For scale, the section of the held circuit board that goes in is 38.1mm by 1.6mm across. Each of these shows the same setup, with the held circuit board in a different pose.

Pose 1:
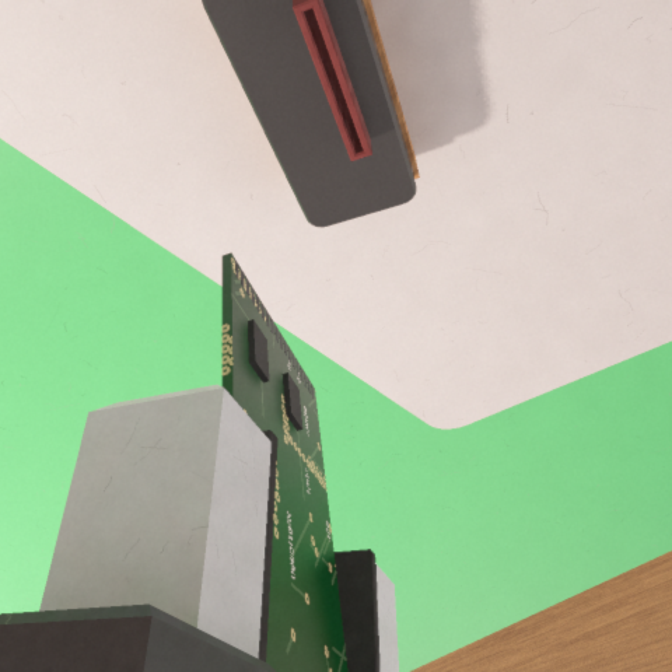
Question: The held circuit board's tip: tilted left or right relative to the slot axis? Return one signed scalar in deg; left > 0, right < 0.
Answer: 4
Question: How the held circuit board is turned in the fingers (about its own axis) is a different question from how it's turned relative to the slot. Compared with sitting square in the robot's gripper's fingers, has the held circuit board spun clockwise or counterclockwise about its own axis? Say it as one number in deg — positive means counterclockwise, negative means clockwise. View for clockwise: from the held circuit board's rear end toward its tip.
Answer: 0
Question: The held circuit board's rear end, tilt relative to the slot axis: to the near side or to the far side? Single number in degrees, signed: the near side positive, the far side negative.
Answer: 3
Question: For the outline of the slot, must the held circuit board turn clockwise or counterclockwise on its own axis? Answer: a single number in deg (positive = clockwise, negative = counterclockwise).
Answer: 0
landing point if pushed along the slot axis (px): (275, 107)
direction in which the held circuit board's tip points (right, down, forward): [-0.06, -0.74, 0.67]

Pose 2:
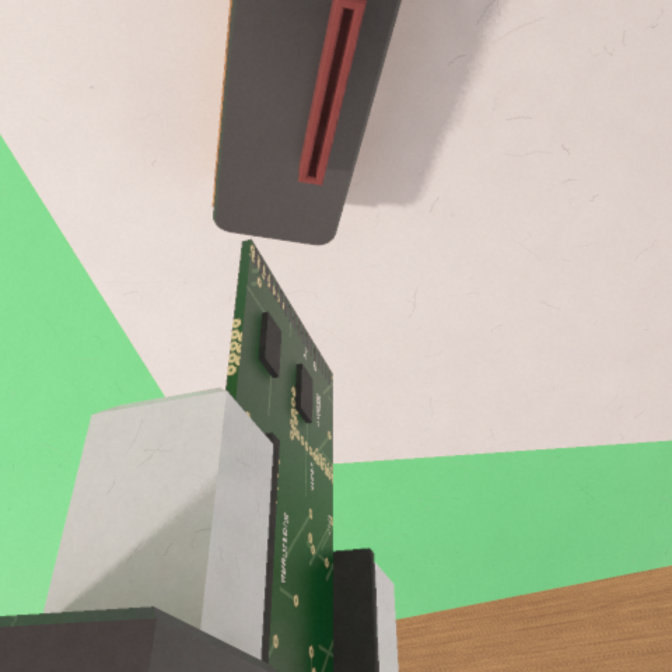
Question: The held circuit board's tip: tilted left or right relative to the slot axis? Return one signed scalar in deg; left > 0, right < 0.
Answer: 1
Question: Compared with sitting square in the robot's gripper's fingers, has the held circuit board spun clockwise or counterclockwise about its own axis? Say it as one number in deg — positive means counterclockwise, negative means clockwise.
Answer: 0
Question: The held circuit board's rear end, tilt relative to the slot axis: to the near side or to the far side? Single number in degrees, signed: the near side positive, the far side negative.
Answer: -4
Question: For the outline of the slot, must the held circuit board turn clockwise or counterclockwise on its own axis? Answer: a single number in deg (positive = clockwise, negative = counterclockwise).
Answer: 30
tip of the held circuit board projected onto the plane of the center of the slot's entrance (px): (303, 140)
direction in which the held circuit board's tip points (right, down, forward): [0.04, -0.81, 0.59]

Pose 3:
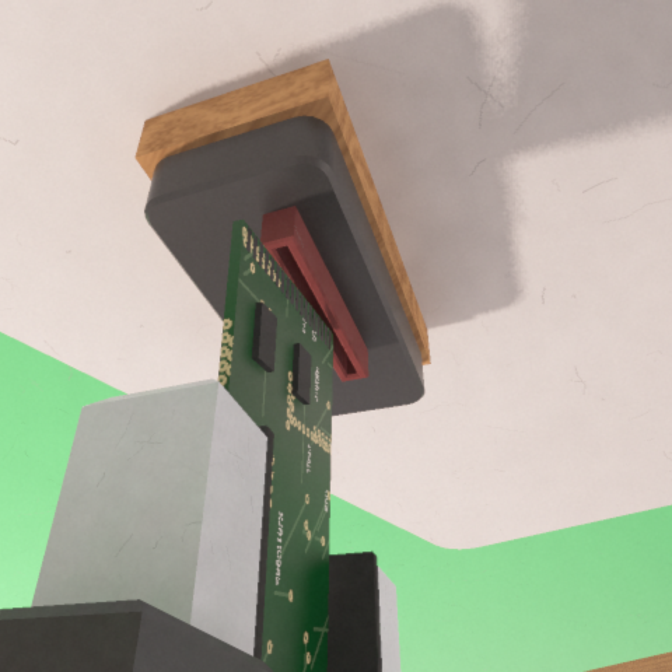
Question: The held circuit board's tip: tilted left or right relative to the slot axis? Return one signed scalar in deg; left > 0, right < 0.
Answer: 0
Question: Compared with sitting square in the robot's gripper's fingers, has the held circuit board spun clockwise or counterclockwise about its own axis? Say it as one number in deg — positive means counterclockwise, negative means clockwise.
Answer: 0
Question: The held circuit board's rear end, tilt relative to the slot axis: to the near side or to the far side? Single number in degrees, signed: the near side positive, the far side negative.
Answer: -12
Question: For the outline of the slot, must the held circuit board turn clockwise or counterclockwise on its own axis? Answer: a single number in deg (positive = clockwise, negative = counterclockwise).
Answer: 0
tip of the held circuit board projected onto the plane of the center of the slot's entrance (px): (291, 265)
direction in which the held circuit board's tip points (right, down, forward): [0.05, -0.91, 0.42]

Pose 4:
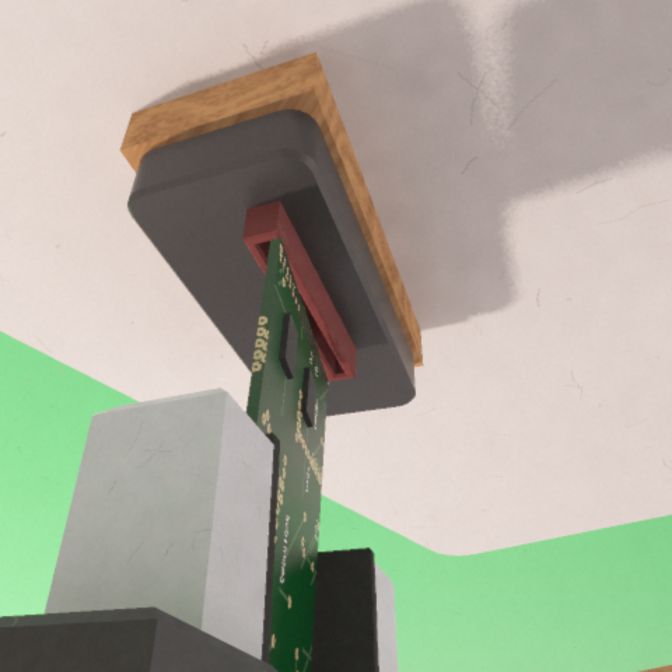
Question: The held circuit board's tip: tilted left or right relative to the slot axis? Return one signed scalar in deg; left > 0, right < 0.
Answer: -1
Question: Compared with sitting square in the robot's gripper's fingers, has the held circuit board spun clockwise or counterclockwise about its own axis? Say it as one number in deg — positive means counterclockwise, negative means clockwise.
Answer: -8
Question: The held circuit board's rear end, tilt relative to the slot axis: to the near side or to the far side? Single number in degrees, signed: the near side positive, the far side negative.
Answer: 0
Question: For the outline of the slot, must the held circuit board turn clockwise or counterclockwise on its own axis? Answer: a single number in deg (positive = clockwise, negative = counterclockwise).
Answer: -8
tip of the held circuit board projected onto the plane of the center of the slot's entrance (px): (303, 305)
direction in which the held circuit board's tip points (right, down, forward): [0.09, -0.80, 0.60]

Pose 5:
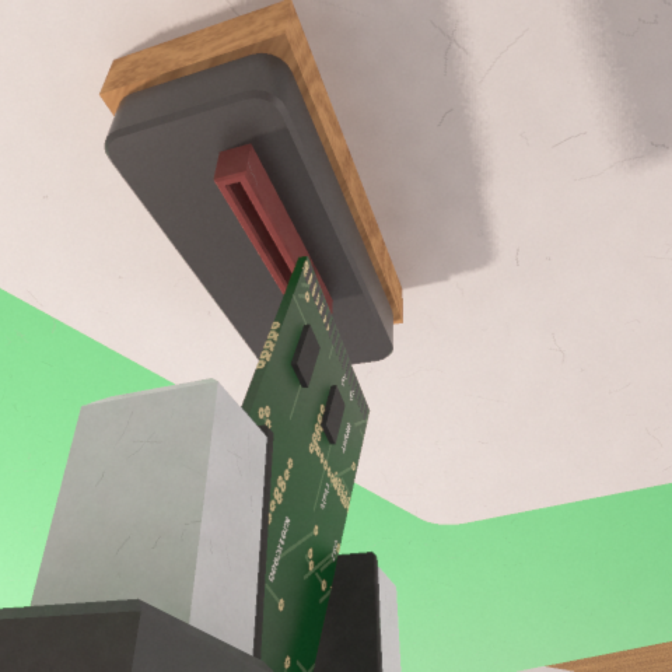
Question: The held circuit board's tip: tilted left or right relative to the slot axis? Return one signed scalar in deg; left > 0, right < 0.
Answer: -10
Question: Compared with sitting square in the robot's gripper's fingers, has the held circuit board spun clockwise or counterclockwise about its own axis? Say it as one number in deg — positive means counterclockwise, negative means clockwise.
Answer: 1
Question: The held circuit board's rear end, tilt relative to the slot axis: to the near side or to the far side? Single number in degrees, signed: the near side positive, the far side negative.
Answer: 7
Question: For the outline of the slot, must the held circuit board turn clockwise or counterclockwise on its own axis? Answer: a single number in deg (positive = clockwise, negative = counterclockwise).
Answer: 0
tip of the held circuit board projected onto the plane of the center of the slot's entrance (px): (341, 284)
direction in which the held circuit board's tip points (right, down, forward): [0.26, -0.71, 0.66]

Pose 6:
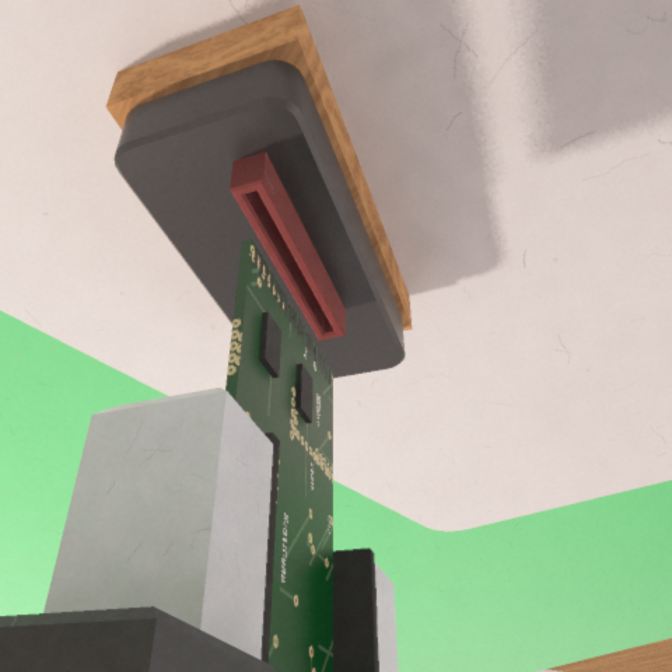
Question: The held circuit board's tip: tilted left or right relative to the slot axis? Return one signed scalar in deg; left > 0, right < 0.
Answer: 0
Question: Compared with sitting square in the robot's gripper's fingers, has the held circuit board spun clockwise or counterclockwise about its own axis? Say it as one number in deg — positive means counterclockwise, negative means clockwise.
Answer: 0
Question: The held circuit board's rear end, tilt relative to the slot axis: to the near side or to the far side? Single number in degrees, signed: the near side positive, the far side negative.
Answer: 0
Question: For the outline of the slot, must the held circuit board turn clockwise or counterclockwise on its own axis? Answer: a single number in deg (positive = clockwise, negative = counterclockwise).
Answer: 0
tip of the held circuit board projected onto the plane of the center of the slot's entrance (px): (294, 272)
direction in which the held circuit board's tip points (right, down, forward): [0.04, -0.81, 0.59]
